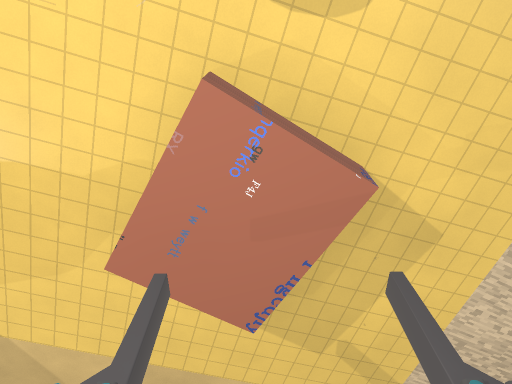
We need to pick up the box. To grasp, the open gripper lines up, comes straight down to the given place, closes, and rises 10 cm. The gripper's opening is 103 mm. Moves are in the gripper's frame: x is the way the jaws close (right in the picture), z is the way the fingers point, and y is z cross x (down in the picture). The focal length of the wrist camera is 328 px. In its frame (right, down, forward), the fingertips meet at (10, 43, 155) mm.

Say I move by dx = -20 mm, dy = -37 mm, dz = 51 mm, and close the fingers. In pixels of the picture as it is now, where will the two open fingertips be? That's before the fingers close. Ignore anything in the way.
(145, 171) and (329, 170)

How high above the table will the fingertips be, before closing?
8 mm

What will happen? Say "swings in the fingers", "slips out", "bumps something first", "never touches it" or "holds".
bumps something first

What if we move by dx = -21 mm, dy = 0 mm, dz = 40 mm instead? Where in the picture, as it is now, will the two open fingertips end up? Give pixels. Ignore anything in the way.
(149, 237) and (327, 236)

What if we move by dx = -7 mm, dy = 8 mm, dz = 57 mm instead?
(180, 231) and (341, 230)

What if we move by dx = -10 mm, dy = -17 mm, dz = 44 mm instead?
(165, 208) and (346, 206)

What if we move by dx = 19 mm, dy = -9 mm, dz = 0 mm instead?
(207, 269) and (431, 268)

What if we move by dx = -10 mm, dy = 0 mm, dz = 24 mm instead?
(160, 253) and (352, 251)

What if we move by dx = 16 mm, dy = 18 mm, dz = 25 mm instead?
(211, 278) and (393, 277)
